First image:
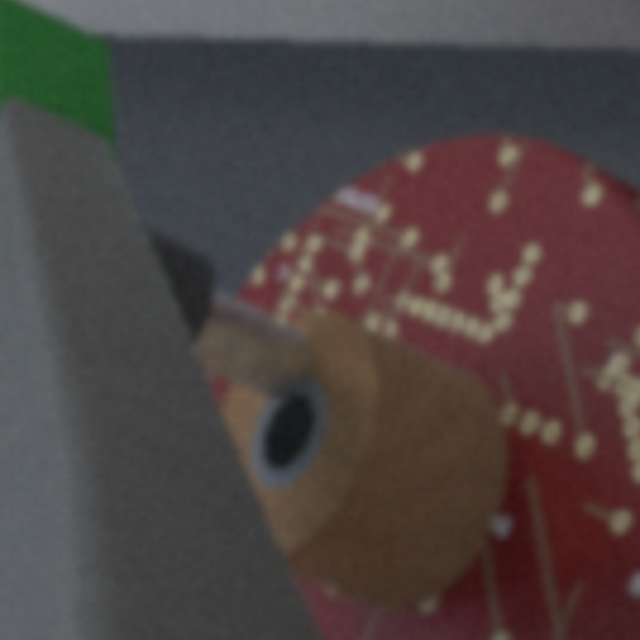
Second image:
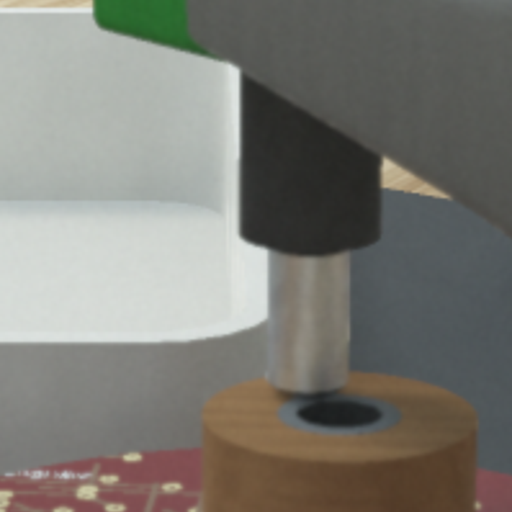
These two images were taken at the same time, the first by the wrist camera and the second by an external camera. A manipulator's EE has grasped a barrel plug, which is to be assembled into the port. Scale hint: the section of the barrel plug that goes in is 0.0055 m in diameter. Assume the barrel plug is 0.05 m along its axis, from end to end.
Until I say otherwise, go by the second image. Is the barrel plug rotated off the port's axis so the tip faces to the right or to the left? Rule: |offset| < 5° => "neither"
neither

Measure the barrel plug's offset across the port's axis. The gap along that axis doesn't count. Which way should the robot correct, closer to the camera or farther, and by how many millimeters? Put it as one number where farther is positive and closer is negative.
-4.3 mm

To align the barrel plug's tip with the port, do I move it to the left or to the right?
Right

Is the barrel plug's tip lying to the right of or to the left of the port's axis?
Left
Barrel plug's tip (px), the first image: (293, 368)
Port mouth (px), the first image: (288, 431)
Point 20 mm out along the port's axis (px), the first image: (59, 331)
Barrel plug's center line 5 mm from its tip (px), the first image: (238, 343)
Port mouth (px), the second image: (339, 414)
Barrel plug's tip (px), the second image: (307, 390)
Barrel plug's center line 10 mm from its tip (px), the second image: (309, 248)
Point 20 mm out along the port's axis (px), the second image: (344, 122)
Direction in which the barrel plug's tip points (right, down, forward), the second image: [0.01, 0.96, 0.28]
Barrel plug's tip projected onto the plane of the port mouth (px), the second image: (307, 393)
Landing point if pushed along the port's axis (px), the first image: (295, 369)
